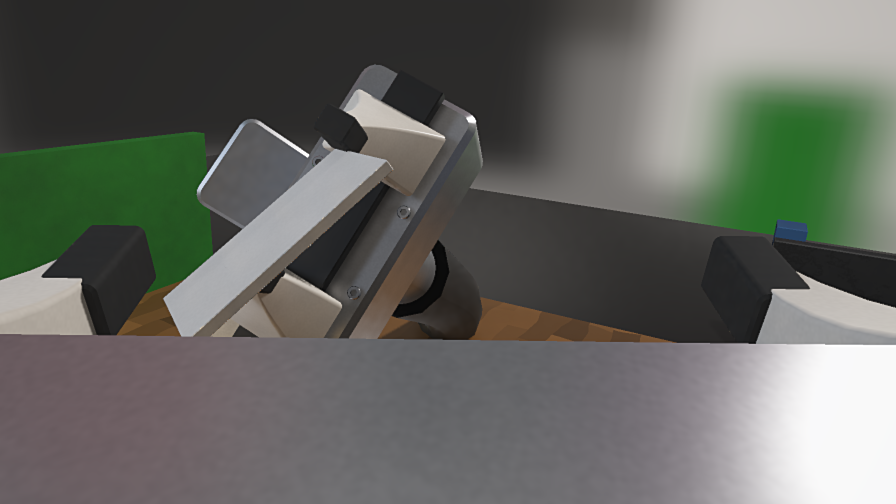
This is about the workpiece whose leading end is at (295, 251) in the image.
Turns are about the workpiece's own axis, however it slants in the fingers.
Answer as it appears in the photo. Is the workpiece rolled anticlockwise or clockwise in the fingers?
clockwise

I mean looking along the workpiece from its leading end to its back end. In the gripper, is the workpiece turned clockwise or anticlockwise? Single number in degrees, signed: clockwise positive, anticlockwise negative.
17
